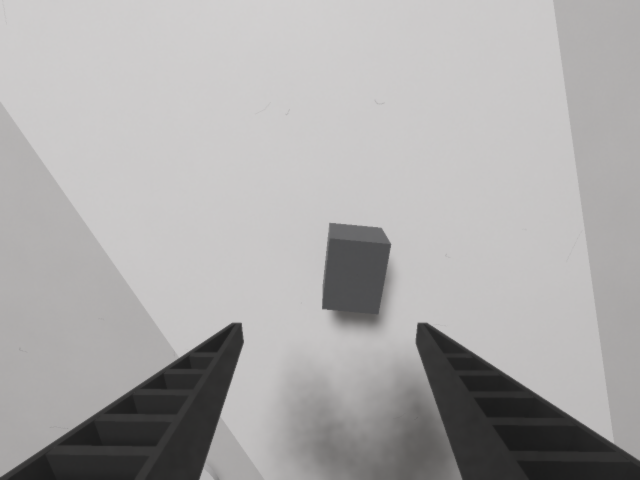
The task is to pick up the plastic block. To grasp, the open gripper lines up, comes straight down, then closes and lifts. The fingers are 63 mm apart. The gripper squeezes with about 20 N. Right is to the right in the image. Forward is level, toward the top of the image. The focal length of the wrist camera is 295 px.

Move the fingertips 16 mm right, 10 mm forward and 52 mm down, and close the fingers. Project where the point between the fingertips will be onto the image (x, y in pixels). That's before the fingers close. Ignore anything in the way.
[358, 253]

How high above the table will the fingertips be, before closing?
12 mm

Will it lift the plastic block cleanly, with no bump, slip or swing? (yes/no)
yes
